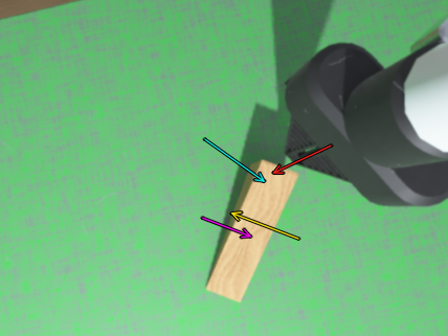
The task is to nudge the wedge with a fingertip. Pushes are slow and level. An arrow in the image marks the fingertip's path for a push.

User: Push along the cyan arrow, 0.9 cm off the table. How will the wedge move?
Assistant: It slides, and turns clockwise by about 25° (seen from above).

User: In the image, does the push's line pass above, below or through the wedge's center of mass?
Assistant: Above it

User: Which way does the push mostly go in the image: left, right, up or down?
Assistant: right

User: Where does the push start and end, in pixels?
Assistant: From (204, 139) to (263, 181)
